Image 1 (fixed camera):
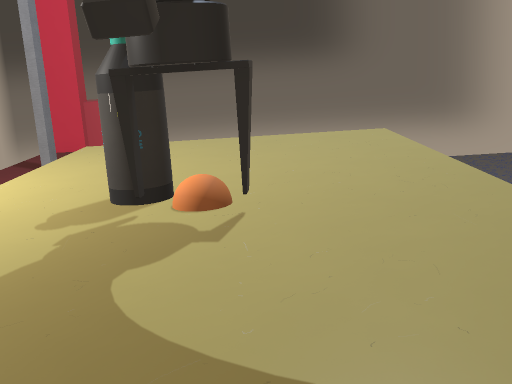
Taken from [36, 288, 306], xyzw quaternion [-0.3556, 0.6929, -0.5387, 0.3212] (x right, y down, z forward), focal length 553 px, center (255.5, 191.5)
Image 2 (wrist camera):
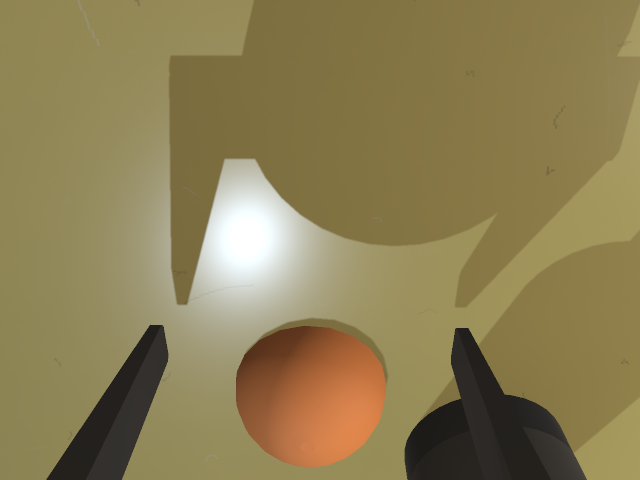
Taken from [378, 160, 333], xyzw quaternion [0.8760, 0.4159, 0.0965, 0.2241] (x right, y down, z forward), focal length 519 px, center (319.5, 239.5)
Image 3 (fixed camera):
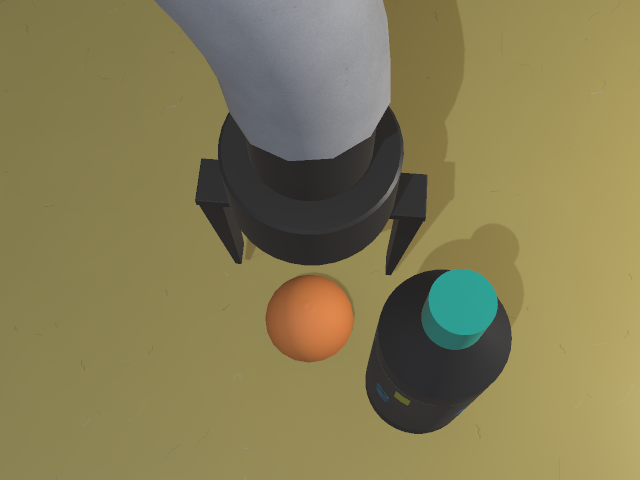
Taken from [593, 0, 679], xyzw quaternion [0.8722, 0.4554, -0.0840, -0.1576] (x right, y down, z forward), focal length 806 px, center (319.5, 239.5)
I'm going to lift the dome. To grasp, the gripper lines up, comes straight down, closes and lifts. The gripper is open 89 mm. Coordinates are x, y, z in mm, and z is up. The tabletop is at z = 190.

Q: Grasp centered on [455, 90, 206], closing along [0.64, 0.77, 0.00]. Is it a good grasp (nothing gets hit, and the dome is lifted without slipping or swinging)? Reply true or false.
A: false
